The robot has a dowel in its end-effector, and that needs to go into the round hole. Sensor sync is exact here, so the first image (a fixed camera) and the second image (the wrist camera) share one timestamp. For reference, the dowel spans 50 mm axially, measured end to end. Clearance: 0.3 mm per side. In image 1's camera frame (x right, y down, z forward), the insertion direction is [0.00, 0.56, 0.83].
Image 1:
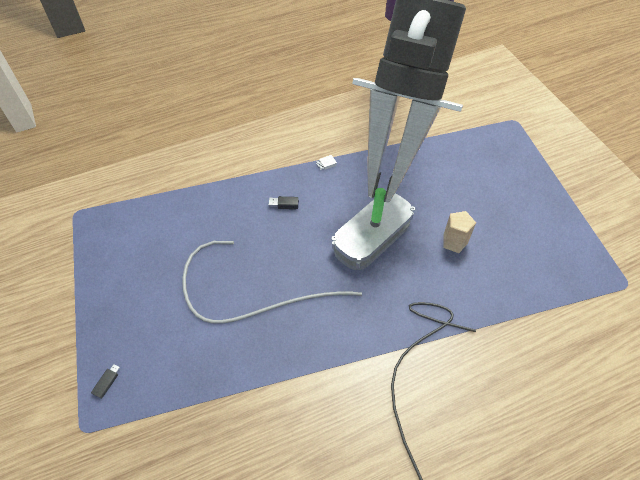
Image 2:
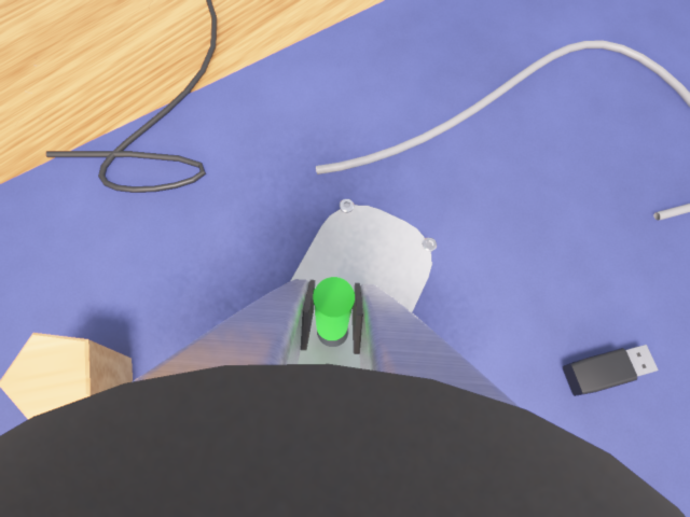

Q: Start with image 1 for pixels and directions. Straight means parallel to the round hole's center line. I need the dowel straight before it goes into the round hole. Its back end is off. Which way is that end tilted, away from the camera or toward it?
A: Away from the camera.
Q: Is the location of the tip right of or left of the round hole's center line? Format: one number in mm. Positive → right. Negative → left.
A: 0
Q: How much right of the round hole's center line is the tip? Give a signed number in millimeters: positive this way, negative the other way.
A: 0
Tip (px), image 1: x=376, y=219
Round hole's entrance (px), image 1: x=375, y=223
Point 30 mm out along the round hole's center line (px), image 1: x=377, y=208
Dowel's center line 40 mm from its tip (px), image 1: x=379, y=197
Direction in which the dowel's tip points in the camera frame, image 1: [-0.02, 0.60, 0.80]
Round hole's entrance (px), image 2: x=332, y=331
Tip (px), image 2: x=332, y=324
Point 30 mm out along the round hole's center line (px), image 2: x=334, y=313
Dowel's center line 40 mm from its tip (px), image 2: x=333, y=303
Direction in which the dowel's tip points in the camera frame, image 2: [-0.04, 0.29, 0.96]
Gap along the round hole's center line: 9 mm
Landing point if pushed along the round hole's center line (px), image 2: x=331, y=329
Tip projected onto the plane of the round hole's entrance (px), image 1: x=375, y=223
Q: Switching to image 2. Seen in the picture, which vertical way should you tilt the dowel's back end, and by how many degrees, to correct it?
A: Up, 3°
